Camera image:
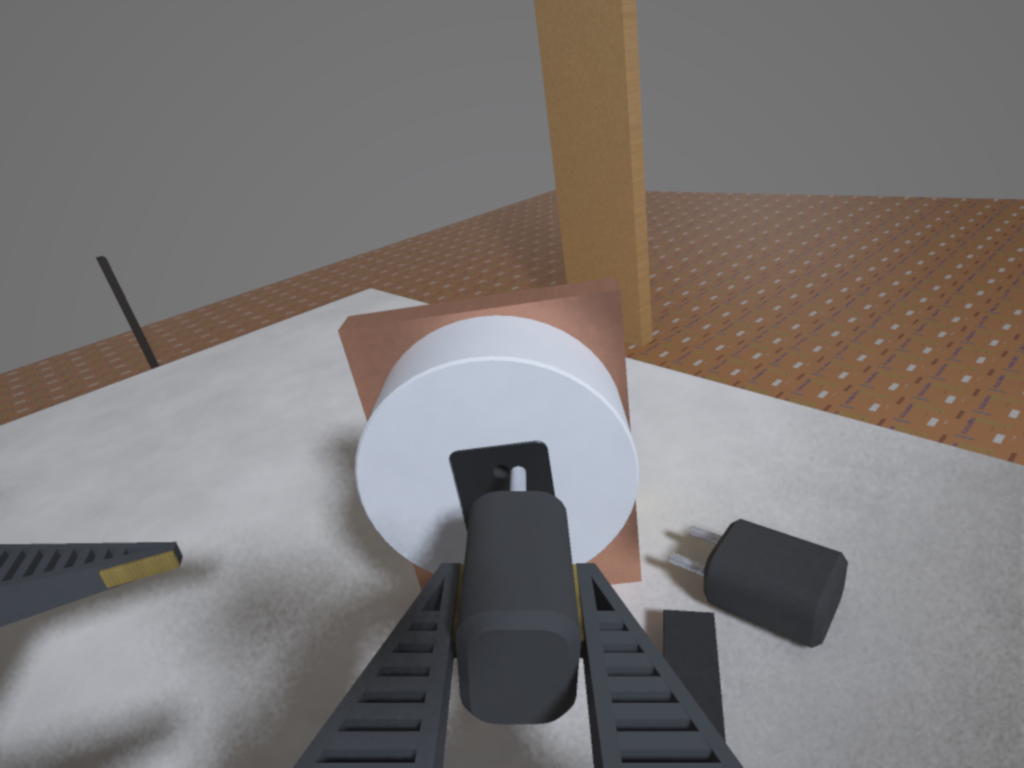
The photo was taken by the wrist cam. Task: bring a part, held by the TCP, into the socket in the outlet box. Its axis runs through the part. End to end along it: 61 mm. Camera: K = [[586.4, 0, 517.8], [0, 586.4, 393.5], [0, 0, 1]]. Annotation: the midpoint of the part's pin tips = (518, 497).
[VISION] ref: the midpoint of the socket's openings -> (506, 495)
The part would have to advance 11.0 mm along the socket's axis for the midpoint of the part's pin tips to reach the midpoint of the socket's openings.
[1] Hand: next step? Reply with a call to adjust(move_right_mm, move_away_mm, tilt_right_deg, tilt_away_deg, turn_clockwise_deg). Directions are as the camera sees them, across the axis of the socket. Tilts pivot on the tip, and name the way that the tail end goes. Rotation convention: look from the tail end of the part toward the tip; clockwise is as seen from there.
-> adjust(-3.7, 8.0, 0, 0, -9)

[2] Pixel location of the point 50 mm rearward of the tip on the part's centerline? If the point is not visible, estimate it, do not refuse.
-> (518, 636)

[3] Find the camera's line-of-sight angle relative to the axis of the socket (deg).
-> 38°

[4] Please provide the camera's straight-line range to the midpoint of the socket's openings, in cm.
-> 19.3 cm

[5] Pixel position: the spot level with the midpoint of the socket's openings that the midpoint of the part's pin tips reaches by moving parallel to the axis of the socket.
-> (518, 475)

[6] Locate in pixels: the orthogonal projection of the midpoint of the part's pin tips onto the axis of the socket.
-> (505, 517)
